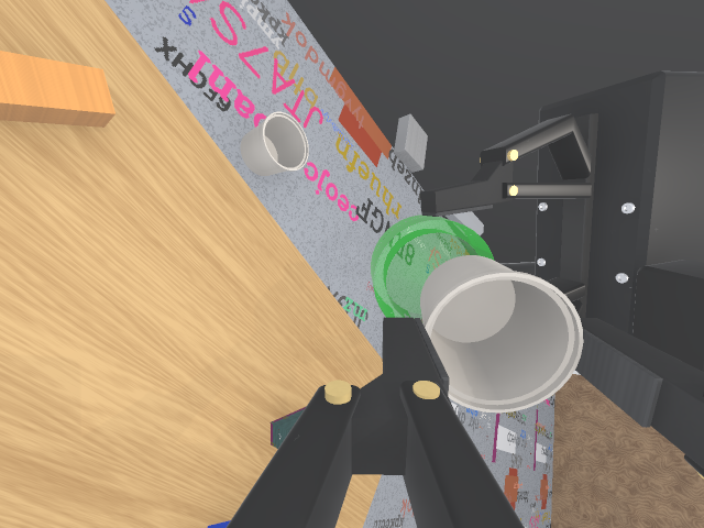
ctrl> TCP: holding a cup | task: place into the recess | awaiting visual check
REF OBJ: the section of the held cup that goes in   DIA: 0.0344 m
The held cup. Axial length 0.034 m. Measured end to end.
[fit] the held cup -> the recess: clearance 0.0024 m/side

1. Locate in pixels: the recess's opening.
(435, 281)
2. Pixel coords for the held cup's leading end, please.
(467, 301)
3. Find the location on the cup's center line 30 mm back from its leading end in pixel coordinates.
(495, 340)
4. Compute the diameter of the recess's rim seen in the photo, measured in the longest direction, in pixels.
99 px
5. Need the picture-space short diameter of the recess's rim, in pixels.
92 px
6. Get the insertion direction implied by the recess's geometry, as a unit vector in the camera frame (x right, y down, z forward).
[0.01, -0.23, 0.97]
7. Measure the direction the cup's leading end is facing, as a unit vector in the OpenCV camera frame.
[0.09, -0.25, 0.96]
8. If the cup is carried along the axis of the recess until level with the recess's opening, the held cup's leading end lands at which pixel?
(457, 290)
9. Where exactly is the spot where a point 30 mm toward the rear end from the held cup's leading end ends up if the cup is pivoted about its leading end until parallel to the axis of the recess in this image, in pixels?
(505, 338)
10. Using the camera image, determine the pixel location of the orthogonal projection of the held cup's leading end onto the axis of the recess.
(443, 291)
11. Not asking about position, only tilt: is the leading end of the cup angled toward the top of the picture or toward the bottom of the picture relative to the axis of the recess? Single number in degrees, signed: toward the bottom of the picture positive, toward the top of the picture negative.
-1
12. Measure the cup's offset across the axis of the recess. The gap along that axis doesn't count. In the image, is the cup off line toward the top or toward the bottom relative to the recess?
Toward the bottom
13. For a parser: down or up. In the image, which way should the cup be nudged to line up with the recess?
up
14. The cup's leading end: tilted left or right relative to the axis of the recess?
Right
